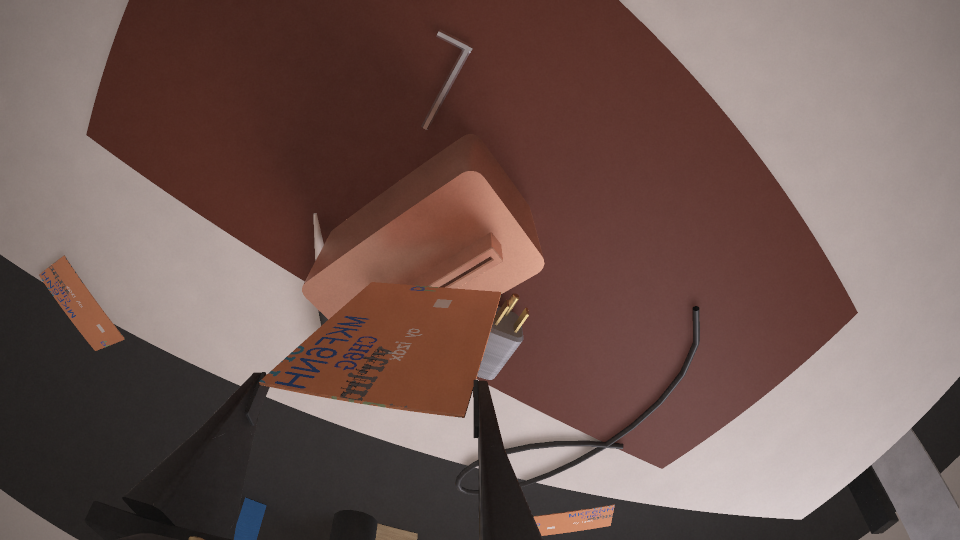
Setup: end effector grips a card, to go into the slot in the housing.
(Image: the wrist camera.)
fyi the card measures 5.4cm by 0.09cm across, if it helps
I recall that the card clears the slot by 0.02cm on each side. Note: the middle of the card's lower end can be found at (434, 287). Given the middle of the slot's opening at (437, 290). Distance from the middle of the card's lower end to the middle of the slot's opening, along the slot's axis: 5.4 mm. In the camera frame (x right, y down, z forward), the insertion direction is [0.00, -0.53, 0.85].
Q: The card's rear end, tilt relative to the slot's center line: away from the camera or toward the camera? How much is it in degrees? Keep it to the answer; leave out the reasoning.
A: 15.0 degrees toward
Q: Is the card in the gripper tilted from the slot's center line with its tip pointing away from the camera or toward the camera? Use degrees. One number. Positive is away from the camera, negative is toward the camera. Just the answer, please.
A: 15.0
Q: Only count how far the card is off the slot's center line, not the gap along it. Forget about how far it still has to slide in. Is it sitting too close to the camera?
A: Yes
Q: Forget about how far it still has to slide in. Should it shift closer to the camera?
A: No
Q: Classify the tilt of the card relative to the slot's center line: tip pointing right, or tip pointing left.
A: right
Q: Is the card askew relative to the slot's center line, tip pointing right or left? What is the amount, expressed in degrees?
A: 11.1 degrees right
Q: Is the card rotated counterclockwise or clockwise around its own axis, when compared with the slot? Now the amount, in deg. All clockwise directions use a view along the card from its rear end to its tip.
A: 35.4 degrees clockwise
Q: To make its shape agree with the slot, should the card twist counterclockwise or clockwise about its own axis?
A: counterclockwise
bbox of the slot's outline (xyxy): [389, 258, 490, 319]
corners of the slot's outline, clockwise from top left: (389, 317), (488, 258), (490, 260), (391, 319)
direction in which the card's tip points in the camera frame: [0.16, -0.26, 0.95]
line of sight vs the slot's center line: 35.5 degrees
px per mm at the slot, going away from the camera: 1.9
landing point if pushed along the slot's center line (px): (435, 280)
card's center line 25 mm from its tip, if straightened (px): (430, 327)
